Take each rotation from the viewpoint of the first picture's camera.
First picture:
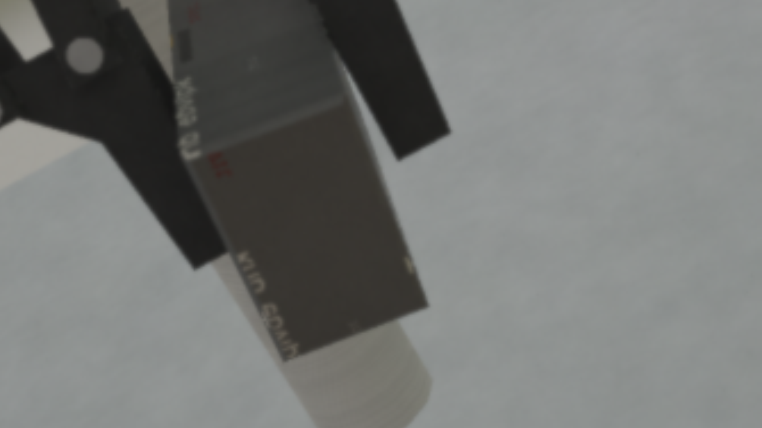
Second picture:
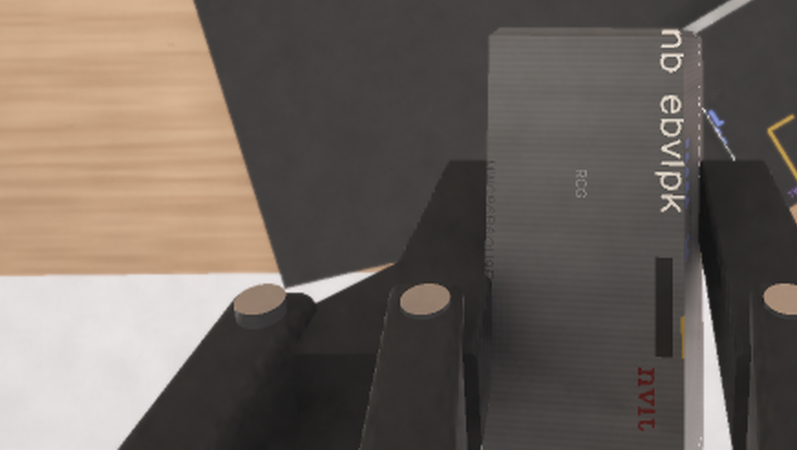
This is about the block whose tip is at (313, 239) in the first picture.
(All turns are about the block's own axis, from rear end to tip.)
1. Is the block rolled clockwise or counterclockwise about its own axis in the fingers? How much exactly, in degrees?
9 degrees clockwise

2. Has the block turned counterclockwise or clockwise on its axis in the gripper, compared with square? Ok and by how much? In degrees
9 degrees clockwise
